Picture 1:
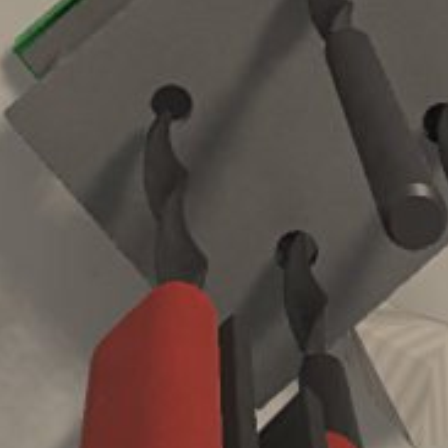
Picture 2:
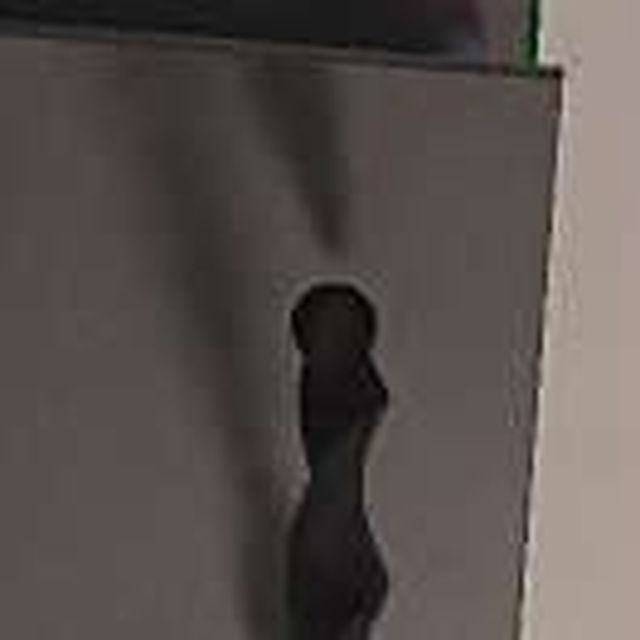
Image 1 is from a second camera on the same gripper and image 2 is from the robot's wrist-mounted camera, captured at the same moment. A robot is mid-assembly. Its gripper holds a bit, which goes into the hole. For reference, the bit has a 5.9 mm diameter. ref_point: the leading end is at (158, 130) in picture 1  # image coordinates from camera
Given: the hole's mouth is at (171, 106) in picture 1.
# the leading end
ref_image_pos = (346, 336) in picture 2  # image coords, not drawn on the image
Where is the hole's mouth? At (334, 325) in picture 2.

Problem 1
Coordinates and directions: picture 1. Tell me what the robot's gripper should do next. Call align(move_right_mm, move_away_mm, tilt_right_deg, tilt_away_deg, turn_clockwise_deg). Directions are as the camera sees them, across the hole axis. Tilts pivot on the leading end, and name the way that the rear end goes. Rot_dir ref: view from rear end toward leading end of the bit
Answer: align(1.7, -0.8, -6, 1, 0)
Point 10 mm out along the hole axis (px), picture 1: (172, 151)
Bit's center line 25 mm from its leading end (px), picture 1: (182, 269)
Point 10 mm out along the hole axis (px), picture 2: (339, 416)
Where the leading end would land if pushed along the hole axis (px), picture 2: (343, 300)
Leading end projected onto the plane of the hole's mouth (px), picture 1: (158, 111)

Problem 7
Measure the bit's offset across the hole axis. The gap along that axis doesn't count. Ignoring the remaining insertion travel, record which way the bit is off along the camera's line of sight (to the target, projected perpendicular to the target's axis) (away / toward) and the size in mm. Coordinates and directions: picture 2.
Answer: Toward, 1.7 mm

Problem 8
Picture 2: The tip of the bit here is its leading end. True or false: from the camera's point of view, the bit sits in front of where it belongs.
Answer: True

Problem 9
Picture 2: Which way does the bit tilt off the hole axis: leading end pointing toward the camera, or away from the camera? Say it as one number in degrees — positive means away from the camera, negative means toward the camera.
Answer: -4

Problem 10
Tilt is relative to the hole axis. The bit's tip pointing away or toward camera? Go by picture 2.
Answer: toward
